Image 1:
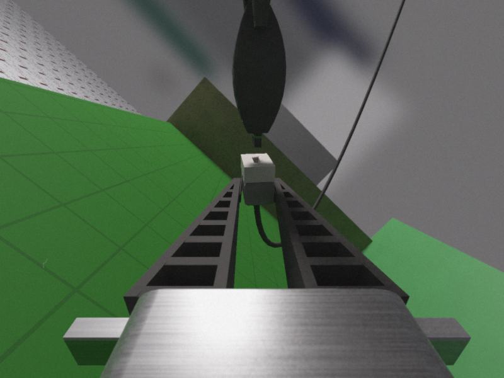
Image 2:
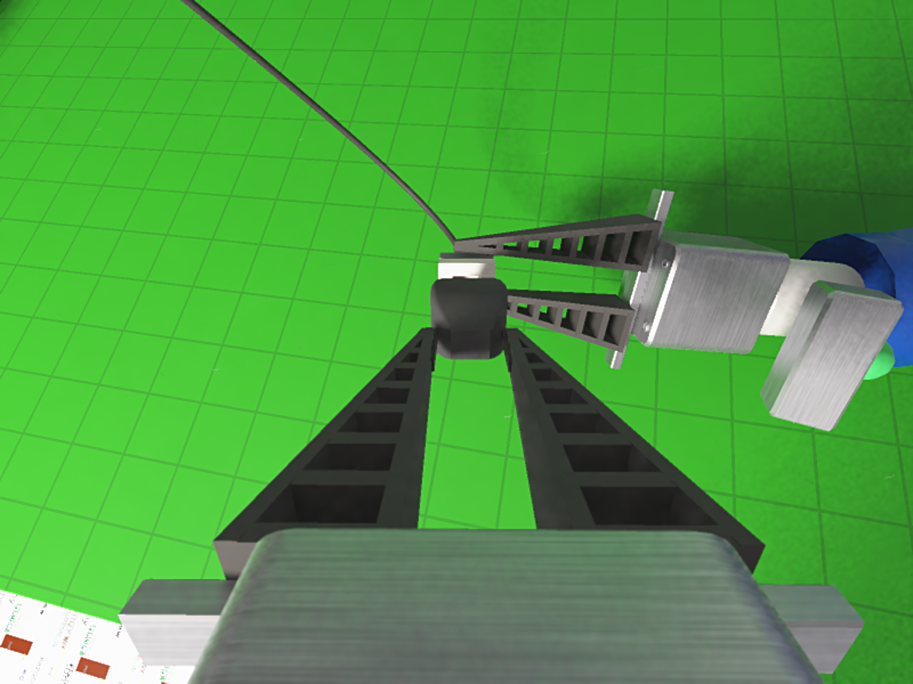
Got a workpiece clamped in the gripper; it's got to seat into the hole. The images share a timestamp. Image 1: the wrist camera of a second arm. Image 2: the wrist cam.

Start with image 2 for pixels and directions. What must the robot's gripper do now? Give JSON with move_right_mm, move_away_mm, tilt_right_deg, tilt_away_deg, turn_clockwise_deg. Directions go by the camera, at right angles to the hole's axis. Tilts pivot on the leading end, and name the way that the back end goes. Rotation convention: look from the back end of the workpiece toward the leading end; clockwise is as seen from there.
{"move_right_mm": 0.1, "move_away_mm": -0.1, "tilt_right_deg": 0, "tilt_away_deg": 0, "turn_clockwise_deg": 0}
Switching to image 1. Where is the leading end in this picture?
(256, 145)
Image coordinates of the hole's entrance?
(256, 159)
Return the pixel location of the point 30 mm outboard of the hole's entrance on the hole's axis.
(256, 106)
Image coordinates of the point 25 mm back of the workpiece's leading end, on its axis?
(256, 99)
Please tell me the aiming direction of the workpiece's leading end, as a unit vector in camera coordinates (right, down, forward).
[0.01, 0.92, 0.39]
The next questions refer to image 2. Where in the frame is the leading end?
(467, 285)
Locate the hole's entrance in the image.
(466, 280)
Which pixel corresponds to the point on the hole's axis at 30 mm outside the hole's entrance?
(468, 301)
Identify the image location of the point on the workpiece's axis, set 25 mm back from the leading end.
(468, 304)
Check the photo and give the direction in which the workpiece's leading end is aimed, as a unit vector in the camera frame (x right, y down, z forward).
[0.01, -0.43, 0.90]
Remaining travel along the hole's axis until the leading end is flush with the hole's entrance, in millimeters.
8.7 mm
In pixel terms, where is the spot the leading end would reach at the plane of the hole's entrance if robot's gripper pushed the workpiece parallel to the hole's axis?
(466, 280)
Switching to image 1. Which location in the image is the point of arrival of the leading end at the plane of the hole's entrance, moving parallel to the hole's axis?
(256, 159)
